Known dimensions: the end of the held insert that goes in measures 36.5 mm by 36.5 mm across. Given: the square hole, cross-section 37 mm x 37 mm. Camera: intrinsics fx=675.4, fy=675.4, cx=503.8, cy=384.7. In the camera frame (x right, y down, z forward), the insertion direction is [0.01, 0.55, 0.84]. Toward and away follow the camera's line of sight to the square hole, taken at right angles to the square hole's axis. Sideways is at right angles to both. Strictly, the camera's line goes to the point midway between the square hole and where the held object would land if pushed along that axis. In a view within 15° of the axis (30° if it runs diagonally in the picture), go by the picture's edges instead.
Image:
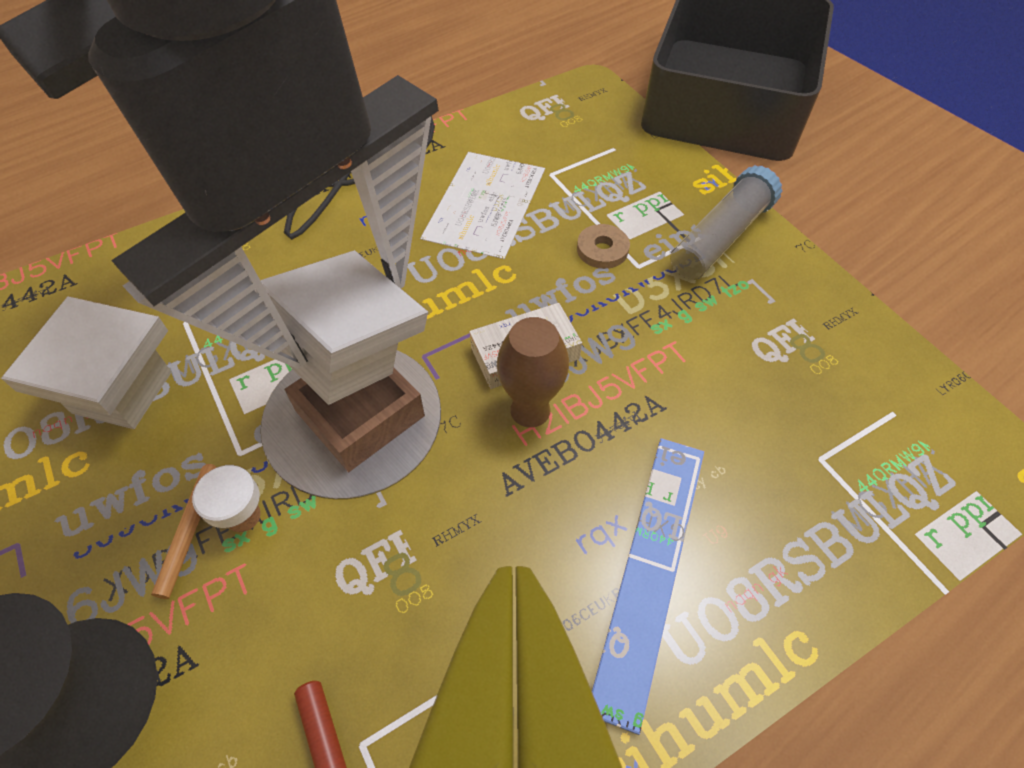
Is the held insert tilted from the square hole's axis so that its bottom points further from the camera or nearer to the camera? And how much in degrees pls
nearer, 6°

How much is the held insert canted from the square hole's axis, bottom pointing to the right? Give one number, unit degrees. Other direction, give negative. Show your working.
Bottom at [336, 365]
30 mm back along its center line: [342, 315]
If it were straight, that would be at [322, 325]
The difference has a component of 22.4 px to the right
At about 2.36 px/mm, that's 22.4 / 2.36 = 9.5 mm
Its upper end leans asin(9.5 / 30) = 18° that way, so its bottom points to the left
Answer: -18

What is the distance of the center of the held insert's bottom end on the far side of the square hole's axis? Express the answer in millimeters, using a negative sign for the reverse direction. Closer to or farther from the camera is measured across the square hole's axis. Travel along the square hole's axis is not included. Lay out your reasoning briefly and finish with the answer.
Bottom at [336, 365], square hole at [352, 391]
Gap along the axis ≈ 16.6 mm
Pushed straight in, it lands at [344, 384]
Its miss has a component of 8.9 px further from the camera
Scale that way ≈ 1.69 px/mm
Offset = 8.9 / 1.69 = 5.3 mm
Answer: 5.3

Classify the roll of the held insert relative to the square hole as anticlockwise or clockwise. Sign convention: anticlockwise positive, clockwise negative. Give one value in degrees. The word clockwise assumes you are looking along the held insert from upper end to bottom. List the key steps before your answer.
Across its bottom, its midline runs from [303, 380] to [368, 351]
Matched to the square hole, that would run from [302, 378] to [369, 352]
So it's rolled about 3° anticlockwise
Answer: 3

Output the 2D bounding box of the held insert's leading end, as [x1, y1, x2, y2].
[279, 330, 392, 404]

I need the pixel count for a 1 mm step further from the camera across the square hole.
1.7

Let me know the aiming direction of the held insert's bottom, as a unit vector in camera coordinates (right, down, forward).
[-0.24, 0.70, 0.67]

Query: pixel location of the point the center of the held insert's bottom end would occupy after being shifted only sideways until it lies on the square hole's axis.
[345, 372]
